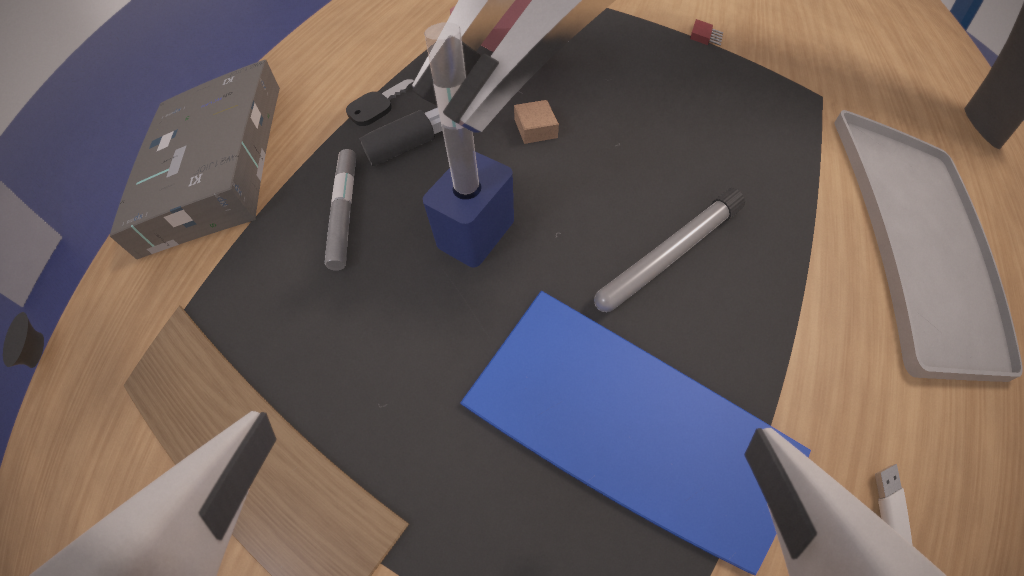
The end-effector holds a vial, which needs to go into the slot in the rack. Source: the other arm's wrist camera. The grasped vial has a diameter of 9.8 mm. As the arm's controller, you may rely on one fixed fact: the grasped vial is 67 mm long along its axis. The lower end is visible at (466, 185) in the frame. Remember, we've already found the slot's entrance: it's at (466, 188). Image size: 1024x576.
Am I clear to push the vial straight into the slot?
Yes. It's lined up and straight, so guide it straight in.
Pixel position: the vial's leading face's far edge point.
(465, 176)
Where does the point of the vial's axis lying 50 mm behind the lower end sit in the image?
(449, 79)
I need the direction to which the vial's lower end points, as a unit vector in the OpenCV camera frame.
[0.02, 0.45, 0.89]
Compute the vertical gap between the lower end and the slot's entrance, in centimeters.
0.18 cm
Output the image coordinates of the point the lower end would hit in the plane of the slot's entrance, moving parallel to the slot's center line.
(467, 188)
